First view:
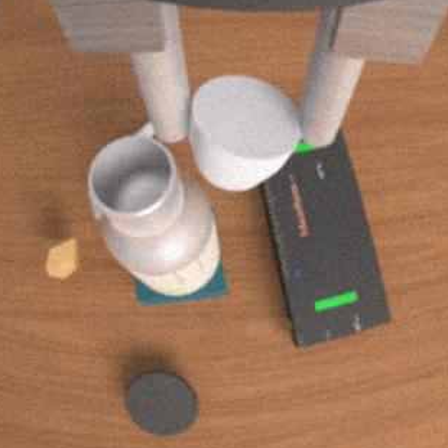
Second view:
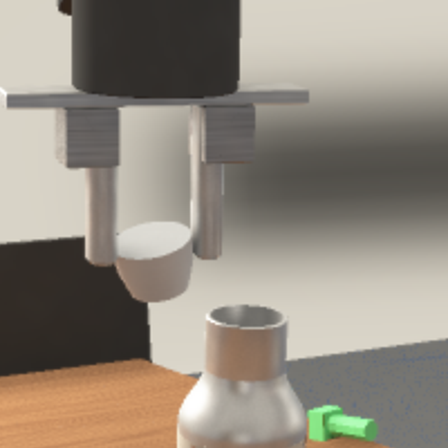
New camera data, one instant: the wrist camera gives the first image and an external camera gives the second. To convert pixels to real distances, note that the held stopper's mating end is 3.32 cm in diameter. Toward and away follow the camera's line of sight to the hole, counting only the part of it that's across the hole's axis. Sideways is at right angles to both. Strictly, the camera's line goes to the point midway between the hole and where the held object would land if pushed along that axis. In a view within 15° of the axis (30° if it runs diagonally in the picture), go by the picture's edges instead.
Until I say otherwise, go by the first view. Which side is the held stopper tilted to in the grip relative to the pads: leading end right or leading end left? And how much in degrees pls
14° left
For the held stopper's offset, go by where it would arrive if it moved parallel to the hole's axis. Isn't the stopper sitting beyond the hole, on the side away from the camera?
No
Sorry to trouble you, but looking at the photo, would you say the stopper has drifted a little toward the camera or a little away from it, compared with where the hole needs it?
toward
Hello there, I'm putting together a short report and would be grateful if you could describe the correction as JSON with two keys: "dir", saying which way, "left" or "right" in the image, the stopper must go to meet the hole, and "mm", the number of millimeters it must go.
{"dir": "left", "mm": 37.8}
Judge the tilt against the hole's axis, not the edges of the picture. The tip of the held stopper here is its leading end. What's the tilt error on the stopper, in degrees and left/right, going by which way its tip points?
16° left
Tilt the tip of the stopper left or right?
Right
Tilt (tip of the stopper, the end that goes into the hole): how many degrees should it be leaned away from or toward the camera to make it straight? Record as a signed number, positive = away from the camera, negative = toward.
3°
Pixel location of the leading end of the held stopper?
(231, 159)
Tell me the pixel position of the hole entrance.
(130, 173)
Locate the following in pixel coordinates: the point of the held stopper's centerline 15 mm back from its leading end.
(241, 132)
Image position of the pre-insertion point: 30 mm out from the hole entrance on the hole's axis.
(108, 131)
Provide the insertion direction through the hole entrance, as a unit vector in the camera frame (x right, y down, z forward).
[-0.01, 0.53, 0.85]
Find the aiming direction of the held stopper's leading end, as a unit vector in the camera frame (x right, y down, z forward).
[-0.26, 0.62, 0.74]
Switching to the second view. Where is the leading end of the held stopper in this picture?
(160, 287)
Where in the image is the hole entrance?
(247, 315)
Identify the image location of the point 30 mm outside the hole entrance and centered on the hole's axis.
(250, 251)
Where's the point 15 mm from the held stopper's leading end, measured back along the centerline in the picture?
(154, 257)
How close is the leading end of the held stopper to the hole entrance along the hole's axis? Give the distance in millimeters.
15.2 mm
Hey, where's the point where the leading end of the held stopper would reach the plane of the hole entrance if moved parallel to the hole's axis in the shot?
(159, 320)
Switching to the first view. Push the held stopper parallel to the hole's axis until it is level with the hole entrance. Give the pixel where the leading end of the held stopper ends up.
(231, 178)
